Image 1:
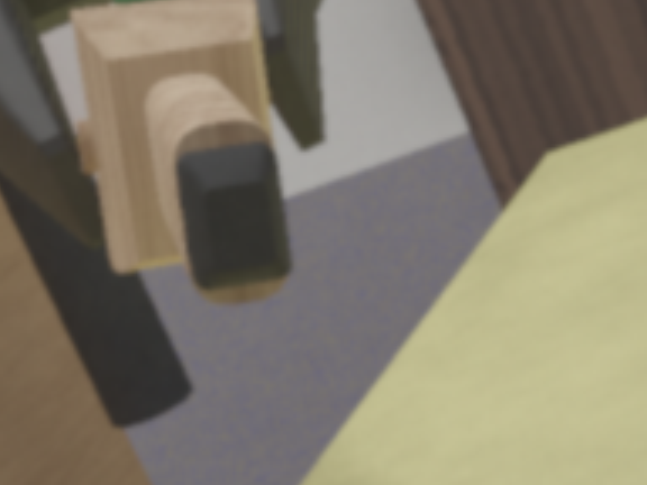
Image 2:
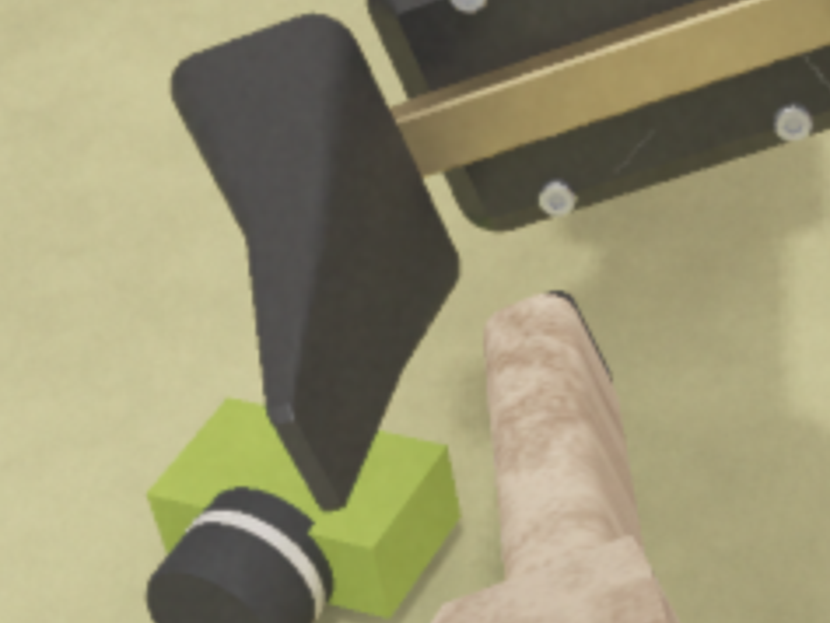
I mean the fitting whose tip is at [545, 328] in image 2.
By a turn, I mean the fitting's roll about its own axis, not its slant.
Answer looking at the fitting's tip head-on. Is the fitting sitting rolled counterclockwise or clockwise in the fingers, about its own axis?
clockwise
